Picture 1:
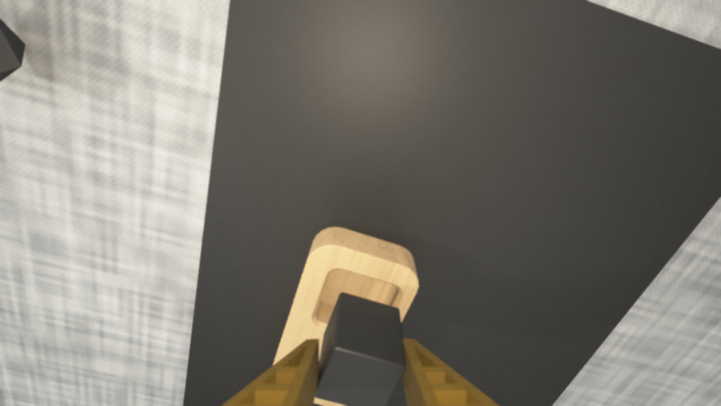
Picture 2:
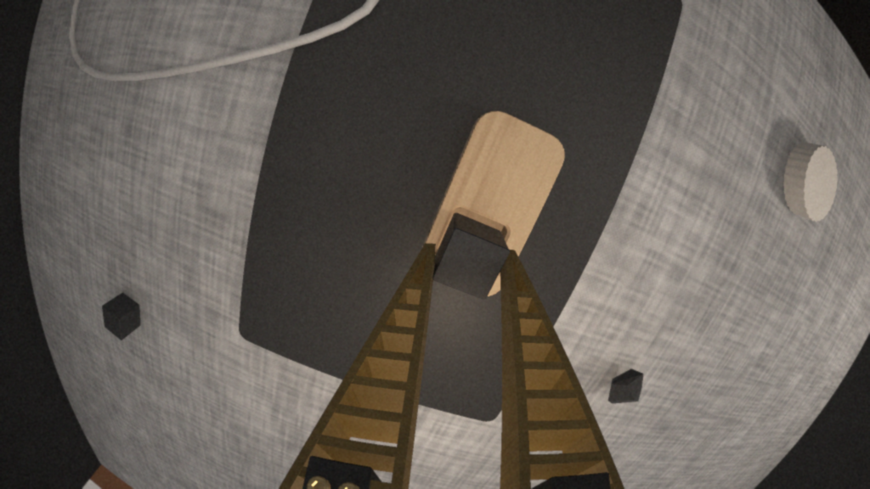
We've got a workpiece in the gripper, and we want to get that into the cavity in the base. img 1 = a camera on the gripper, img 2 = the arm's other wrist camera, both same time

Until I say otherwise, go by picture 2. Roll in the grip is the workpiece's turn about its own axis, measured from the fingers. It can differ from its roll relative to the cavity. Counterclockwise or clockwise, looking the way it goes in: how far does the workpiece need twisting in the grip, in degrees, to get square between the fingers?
counterclockwise, 19 degrees

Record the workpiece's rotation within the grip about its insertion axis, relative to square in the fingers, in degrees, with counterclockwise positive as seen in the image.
-19°

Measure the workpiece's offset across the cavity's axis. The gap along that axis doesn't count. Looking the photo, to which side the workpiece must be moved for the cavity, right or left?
Right

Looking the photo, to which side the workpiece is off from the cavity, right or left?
Left

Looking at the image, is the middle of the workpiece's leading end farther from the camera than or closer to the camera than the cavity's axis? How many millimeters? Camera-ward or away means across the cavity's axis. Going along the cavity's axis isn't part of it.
Closer, 2.3 mm

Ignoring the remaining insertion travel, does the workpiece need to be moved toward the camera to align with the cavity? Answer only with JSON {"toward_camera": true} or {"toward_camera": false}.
{"toward_camera": false}

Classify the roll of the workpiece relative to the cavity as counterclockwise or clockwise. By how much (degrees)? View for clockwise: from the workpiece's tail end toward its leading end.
0°

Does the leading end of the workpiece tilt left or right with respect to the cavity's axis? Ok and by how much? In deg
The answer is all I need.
0°
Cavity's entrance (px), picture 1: (356, 306)
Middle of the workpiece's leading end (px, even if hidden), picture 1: (360, 322)
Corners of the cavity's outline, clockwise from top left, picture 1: (332, 268), (401, 289), (377, 340), (312, 322)
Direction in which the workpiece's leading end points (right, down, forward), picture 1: [0.03, -0.41, 0.91]
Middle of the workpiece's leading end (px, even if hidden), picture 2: (468, 244)
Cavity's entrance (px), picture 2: (471, 243)
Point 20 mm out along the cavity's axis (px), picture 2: (473, 256)
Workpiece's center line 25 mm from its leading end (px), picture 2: (470, 262)
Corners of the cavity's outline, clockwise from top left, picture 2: (455, 205), (510, 228), (485, 278), (433, 257)
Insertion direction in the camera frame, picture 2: [0.04, -0.32, 0.95]
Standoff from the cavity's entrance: 7.4 mm
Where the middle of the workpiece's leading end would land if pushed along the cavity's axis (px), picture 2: (467, 239)
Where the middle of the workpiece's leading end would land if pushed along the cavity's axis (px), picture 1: (361, 309)
